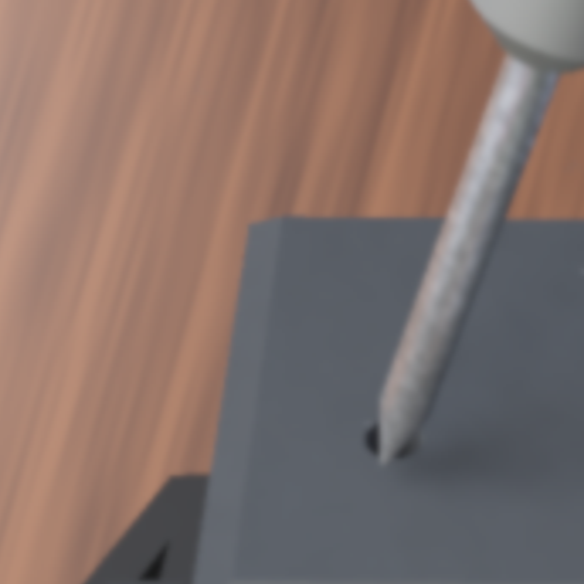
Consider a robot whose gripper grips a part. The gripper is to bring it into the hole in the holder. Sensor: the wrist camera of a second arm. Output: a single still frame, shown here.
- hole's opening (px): (394, 438)
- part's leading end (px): (384, 463)
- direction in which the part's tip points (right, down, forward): [-0.30, 0.72, 0.63]
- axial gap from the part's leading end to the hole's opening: 0.9 mm
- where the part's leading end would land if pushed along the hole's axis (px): (384, 476)
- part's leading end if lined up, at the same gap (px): (393, 425)
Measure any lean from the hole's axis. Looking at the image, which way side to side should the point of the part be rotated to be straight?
Right
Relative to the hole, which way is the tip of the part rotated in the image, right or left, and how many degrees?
Left, 18 degrees
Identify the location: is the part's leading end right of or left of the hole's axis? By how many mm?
left, 0.5 mm
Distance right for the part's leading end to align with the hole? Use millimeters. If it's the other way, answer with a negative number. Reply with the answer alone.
0.5
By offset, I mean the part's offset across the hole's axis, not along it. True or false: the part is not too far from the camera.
True
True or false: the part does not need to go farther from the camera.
False
